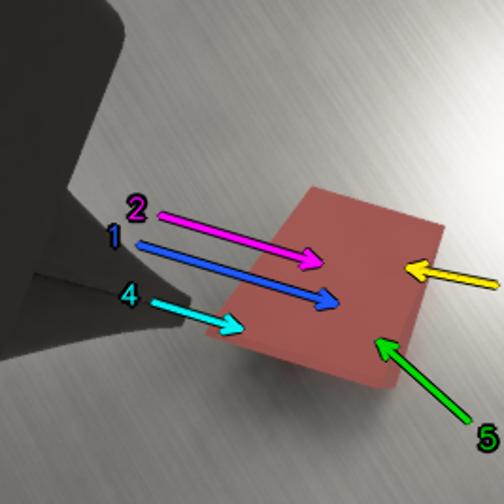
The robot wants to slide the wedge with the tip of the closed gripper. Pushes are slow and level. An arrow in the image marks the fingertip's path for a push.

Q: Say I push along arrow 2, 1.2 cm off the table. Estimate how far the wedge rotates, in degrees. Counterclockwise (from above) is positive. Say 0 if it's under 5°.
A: -19
